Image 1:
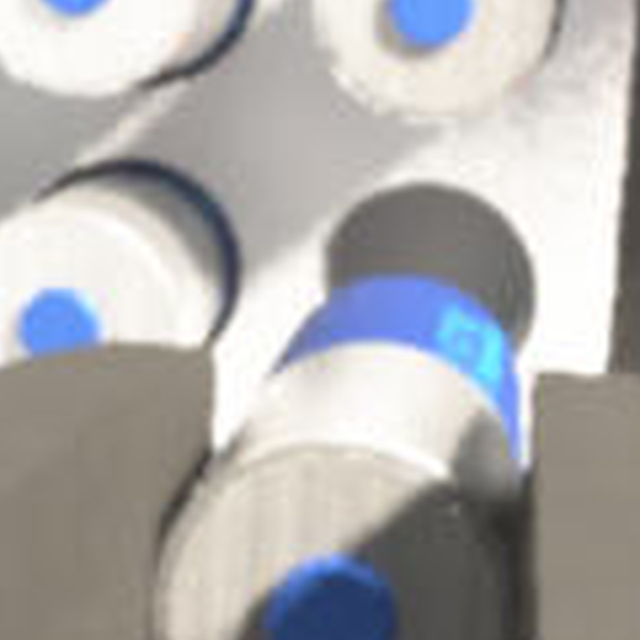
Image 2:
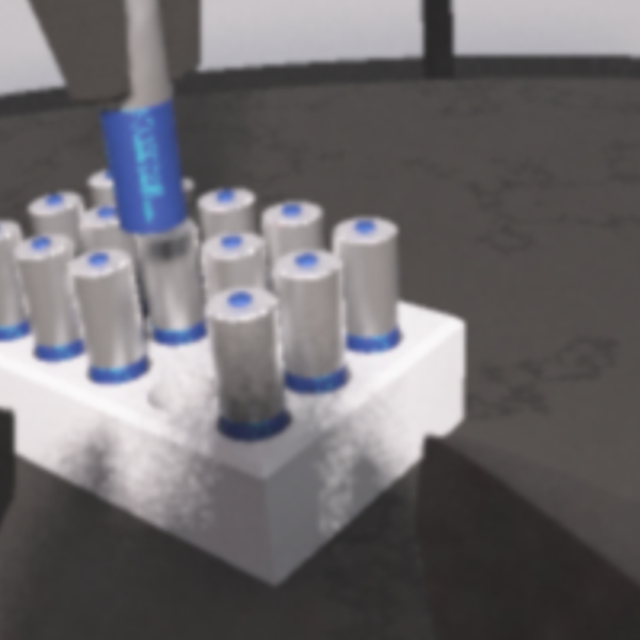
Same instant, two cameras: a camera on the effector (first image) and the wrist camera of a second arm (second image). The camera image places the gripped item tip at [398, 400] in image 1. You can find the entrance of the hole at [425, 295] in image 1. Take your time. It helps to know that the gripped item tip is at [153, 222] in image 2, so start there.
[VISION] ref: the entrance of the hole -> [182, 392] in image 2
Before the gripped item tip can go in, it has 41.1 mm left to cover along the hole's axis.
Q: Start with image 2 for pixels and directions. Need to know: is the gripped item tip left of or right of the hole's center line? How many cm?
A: left, 0.1 cm
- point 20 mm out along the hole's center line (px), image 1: [413, 335]
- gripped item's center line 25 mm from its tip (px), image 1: [372, 488]
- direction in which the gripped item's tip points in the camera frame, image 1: [0.00, -0.20, 0.98]
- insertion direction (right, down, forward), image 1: [0.00, -0.20, 0.98]
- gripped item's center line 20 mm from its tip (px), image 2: [139, 129]
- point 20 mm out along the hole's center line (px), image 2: [169, 313]
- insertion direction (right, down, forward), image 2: [0.08, 0.80, 0.59]
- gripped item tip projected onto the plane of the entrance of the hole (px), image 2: [179, 392]
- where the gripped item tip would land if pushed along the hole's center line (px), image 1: [427, 304]
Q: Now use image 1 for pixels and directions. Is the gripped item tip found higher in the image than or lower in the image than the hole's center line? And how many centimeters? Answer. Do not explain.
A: lower, 0.1 cm
